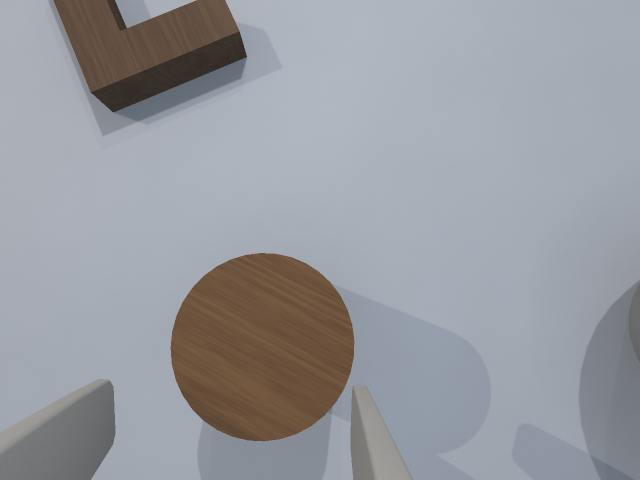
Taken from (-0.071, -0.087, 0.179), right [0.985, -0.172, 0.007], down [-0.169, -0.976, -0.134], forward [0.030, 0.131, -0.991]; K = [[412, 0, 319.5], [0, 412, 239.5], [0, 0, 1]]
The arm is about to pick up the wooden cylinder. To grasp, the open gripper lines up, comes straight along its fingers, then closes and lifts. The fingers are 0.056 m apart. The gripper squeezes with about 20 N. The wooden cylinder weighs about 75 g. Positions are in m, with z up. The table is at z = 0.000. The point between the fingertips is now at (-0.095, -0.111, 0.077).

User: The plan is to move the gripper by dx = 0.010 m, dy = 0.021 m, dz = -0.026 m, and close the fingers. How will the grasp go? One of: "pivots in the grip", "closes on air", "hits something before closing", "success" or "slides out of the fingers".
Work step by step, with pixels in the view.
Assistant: Open fingertips: (180, 310) and (363, 314)
Their height above the table: 0.051 m
Way in: clear.
The fingers overlap it by 0.018 m from their tips.
Width at the pads: 0.048 m
Once gripped, the pads press on it head-on.
Weight: about 75 g
Center of mass: (275, 333)
The pads can hold that.
Answer: success
